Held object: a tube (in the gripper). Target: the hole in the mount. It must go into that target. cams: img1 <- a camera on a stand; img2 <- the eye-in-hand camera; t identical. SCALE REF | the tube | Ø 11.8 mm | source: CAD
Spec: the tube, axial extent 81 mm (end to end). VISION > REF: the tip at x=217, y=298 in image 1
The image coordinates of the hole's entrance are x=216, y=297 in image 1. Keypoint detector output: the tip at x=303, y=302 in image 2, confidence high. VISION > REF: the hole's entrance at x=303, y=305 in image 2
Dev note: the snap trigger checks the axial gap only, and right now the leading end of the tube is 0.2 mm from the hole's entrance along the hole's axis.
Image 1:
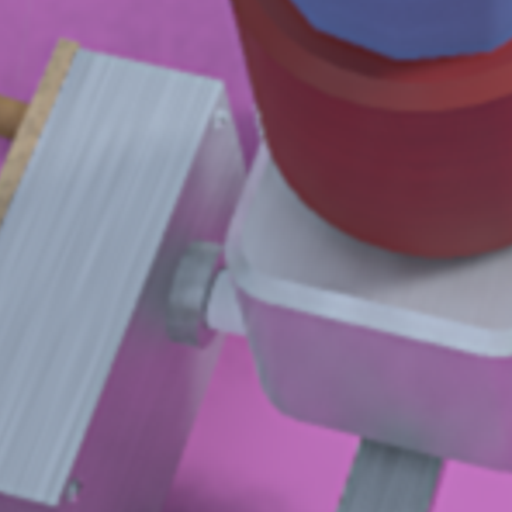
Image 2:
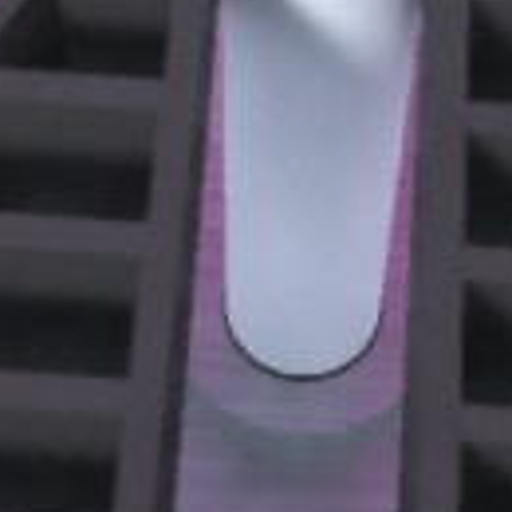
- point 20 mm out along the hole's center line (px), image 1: x=310, y=320
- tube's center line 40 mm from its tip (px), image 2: x=318, y=53
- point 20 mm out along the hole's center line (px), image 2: x=310, y=195
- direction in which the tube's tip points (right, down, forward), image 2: [-0.02, 0.52, 0.85]
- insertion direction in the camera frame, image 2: [-0.02, 0.52, 0.86]
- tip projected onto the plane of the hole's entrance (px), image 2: x=303, y=302
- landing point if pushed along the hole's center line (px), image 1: x=216, y=298
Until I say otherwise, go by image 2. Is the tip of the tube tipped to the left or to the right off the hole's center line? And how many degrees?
right, 0.1 deg
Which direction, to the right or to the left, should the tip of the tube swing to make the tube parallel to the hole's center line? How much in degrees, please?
left, 0.1 deg
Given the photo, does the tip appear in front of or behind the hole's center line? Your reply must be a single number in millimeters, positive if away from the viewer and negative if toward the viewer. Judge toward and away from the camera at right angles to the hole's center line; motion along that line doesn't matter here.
0.2
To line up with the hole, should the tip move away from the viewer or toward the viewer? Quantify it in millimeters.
toward, 0.2 mm
